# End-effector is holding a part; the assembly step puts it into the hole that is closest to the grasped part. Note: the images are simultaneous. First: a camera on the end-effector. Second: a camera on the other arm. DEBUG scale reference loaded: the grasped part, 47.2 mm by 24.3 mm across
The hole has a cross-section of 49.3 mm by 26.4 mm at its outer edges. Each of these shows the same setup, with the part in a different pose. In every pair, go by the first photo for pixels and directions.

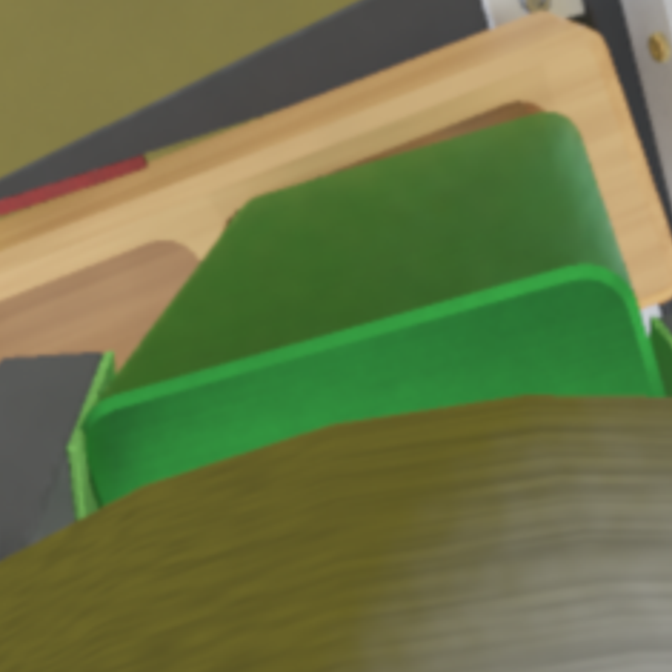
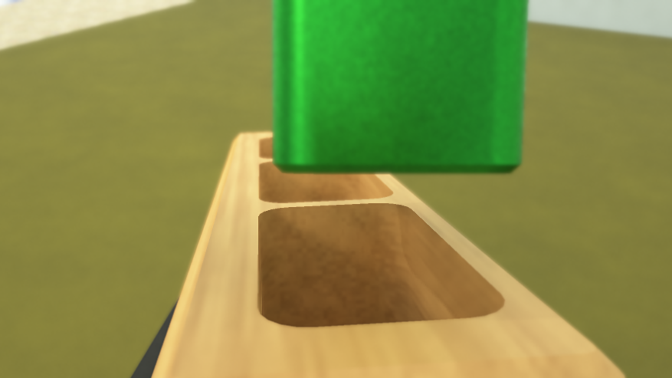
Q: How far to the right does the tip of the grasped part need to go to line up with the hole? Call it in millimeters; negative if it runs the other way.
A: -0.8
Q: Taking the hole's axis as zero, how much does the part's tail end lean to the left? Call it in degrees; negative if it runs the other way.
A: 9
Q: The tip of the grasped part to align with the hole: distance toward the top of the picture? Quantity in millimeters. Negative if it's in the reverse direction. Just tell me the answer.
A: -2.7
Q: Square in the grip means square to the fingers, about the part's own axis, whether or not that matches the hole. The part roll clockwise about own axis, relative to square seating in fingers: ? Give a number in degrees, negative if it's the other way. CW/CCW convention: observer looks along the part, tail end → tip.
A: -15

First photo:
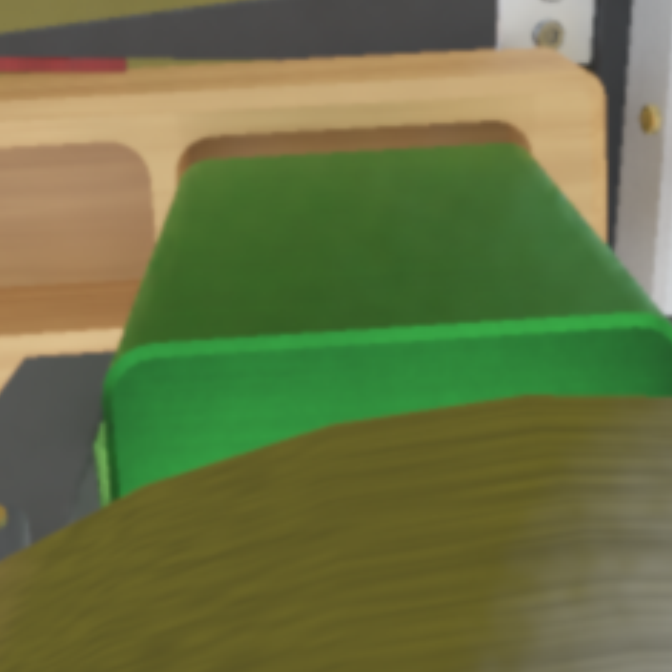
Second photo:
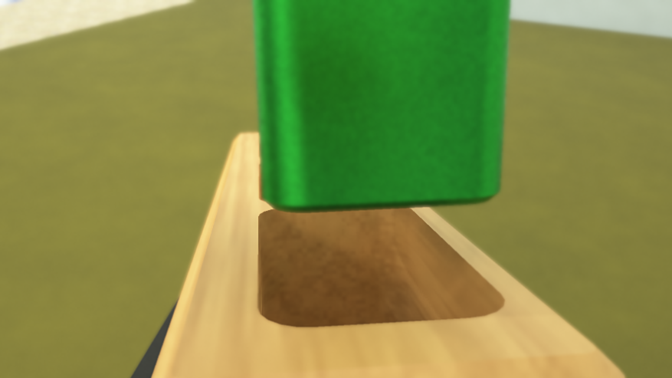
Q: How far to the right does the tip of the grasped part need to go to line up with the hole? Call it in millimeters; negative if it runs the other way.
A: 0.0
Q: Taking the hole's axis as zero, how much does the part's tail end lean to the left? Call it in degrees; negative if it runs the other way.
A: 0
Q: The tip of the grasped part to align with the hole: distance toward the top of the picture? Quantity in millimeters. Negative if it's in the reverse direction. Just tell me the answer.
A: 0.0
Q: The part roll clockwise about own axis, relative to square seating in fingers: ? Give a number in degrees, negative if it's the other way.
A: 0

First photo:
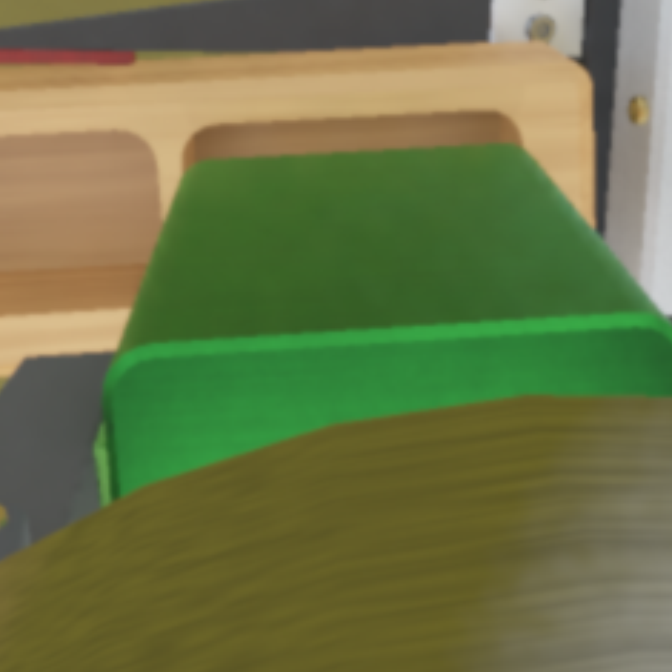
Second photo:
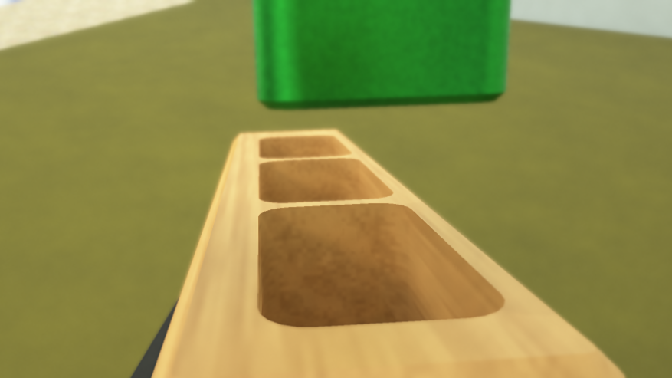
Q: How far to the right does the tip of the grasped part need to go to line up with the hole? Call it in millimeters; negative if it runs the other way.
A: 0.0
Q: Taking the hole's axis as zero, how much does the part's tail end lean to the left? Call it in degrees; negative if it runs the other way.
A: 0
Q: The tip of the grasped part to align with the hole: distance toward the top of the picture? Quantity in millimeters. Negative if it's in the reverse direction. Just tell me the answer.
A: 0.0
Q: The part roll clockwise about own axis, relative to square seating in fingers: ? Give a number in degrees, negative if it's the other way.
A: 0

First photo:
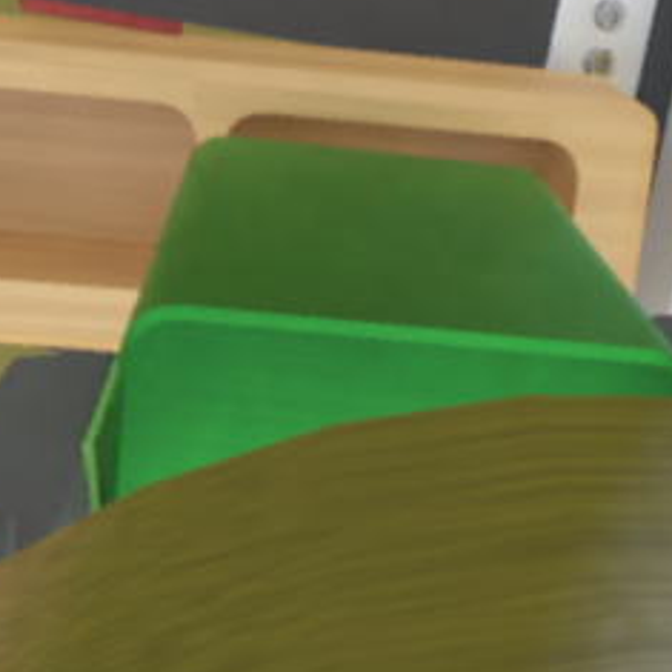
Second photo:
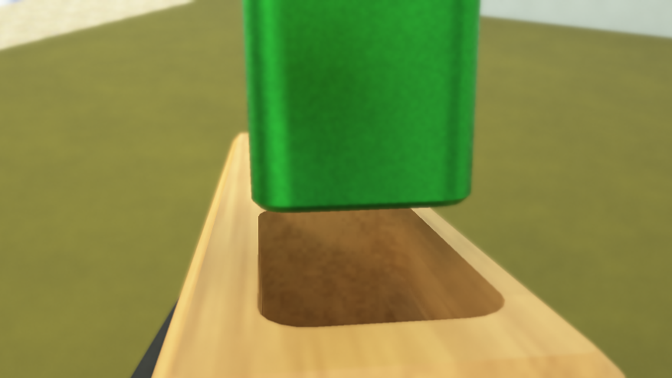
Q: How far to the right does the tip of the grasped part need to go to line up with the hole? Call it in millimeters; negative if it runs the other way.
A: 5.1
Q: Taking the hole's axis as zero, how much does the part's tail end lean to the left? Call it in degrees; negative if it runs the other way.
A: 0
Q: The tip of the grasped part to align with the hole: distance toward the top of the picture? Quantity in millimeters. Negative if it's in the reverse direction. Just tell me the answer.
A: 0.4
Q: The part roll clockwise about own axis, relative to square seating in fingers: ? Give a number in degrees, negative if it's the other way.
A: 9
